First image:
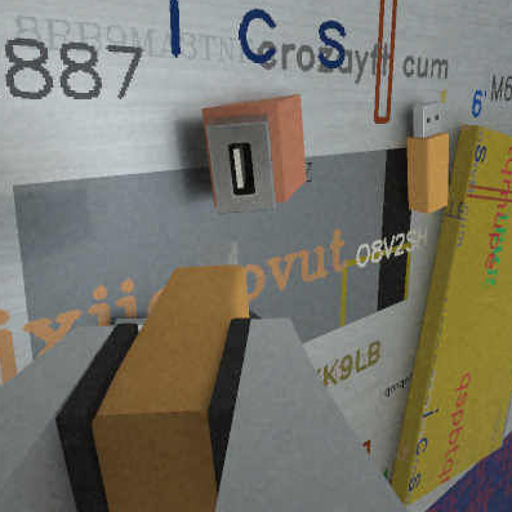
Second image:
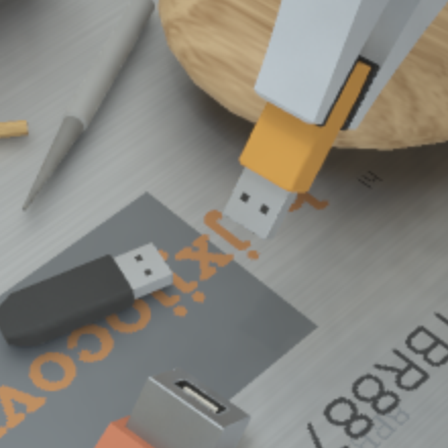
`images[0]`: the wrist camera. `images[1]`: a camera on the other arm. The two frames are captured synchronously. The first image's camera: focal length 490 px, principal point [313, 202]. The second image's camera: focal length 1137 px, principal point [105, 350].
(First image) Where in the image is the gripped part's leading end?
[225, 273]
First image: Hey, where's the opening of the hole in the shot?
[241, 169]
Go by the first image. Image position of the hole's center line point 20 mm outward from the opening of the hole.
[235, 192]
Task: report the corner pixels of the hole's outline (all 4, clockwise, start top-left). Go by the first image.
[227, 143], [250, 142], [255, 193], [233, 195]
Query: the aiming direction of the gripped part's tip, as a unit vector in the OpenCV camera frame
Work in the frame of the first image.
[-0.03, -0.30, 0.95]
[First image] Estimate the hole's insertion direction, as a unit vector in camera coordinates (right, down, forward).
[-0.08, -0.30, 0.95]
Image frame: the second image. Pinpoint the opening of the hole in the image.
[200, 396]
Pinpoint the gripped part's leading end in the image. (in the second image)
[247, 226]
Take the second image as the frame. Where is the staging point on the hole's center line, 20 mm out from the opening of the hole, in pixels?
[237, 322]
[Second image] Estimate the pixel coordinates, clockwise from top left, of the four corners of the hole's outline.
[173, 383], [184, 379], [228, 409], [217, 414]
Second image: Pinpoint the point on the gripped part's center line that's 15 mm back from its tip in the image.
[278, 165]
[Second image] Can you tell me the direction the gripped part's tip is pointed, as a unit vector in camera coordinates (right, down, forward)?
[-0.40, 0.84, 0.37]
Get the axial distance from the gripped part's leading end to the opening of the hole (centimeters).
3.97 cm
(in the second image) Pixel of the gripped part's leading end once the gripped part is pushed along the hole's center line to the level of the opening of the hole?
[175, 376]
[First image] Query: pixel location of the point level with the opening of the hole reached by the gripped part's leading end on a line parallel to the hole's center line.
[240, 202]
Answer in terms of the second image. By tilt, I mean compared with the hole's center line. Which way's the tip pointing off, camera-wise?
Toward the camera.
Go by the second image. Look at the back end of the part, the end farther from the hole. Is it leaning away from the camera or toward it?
Away
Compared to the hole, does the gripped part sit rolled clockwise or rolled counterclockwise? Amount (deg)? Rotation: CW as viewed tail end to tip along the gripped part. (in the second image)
clockwise, 2 degrees
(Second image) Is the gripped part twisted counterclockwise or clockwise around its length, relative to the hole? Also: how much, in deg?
clockwise, 2 degrees
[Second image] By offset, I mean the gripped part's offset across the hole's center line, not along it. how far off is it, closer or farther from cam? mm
farther, 4.0 mm
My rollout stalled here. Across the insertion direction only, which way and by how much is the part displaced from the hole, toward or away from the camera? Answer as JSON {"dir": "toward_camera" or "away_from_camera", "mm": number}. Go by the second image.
{"dir": "away_from_camera", "mm": 4.0}
